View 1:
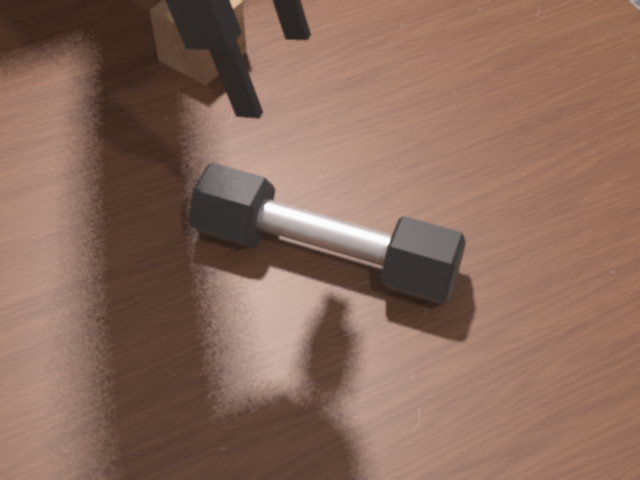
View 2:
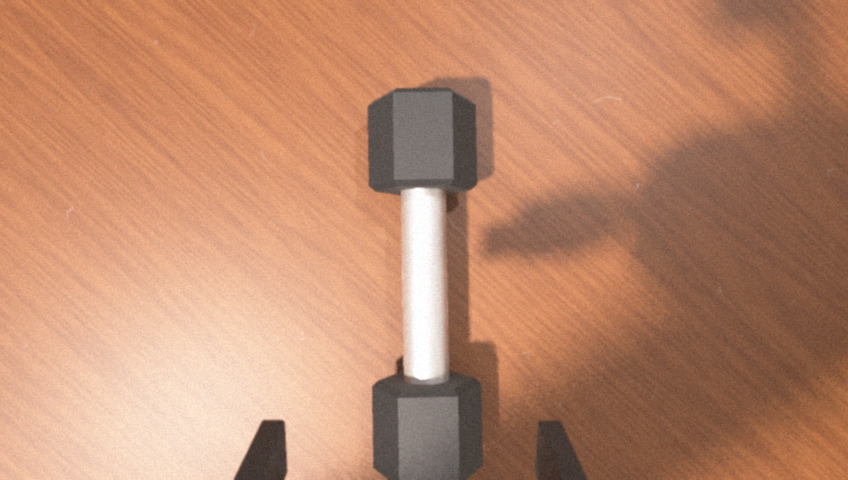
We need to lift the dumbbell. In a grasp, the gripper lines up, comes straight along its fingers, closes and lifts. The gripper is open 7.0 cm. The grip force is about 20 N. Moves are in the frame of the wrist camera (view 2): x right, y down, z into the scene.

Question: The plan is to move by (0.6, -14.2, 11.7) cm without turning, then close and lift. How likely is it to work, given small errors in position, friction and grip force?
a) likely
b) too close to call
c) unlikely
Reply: c

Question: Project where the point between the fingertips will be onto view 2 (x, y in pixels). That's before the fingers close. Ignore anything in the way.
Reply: (429, 71)

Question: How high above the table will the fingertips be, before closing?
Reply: 4.7 cm

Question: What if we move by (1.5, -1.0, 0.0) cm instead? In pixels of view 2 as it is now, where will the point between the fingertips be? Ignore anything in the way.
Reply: (464, 409)

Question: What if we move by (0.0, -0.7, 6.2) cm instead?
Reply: (415, 369)

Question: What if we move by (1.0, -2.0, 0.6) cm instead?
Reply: (447, 370)

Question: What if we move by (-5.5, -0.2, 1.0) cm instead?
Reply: (229, 428)
